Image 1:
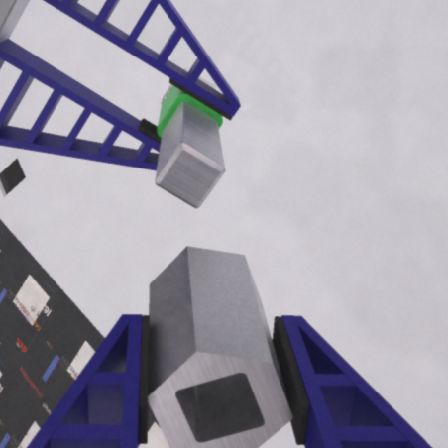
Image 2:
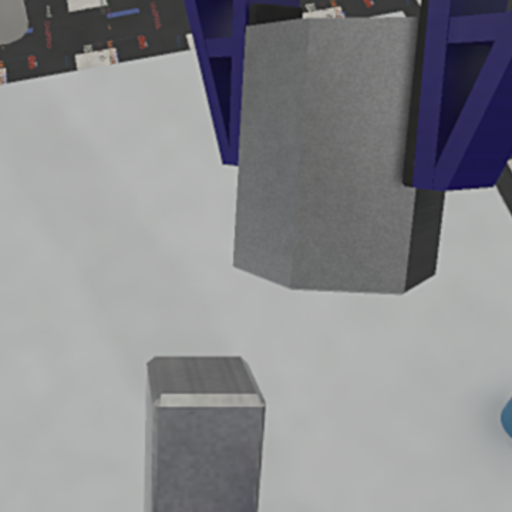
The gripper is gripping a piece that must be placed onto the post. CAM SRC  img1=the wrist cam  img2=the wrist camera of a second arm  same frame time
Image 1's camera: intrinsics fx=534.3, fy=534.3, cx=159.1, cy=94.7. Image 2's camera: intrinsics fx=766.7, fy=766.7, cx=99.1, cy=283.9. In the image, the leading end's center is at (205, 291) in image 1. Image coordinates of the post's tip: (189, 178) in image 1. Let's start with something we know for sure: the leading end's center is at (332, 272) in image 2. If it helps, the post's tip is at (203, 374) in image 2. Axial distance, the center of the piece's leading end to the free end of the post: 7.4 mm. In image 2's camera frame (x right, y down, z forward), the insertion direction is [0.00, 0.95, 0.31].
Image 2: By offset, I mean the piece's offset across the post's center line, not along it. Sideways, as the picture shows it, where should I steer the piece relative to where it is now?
Further left
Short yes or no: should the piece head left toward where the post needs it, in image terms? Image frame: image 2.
Yes
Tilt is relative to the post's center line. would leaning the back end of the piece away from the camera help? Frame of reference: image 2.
no
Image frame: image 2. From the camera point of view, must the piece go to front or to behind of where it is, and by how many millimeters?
To front, 20.8 mm
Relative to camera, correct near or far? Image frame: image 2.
Near
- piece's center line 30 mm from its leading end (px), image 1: (219, 400)
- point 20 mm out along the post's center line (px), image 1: (190, 219)
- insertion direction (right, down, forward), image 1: [0.05, -0.26, 0.96]
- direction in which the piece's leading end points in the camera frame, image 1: [0.00, -0.30, 0.95]
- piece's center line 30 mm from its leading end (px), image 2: (352, 40)
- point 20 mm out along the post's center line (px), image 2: (210, 207)
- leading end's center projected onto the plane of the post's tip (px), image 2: (327, 323)
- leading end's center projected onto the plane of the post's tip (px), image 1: (204, 273)
